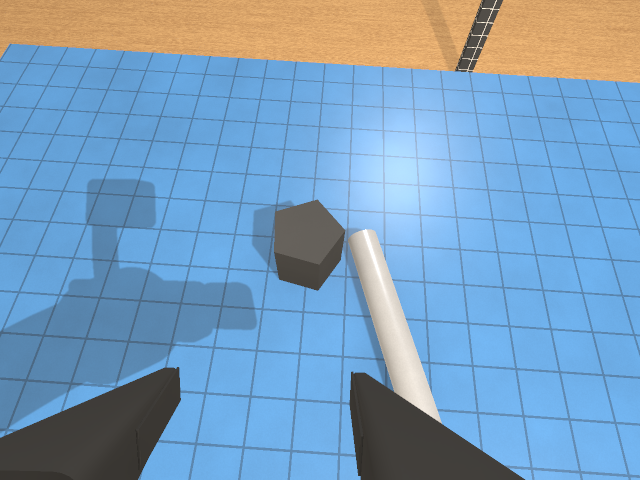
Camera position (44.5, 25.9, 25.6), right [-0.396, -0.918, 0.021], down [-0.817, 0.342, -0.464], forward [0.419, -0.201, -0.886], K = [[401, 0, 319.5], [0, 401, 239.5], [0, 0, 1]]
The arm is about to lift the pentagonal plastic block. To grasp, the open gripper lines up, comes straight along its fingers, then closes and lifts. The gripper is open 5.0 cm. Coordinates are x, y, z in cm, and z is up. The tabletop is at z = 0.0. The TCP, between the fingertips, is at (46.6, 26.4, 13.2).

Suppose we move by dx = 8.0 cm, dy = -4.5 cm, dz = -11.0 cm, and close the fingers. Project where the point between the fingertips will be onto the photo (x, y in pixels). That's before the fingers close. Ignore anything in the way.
(306, 261)

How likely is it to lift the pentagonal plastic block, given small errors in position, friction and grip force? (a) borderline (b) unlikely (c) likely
c
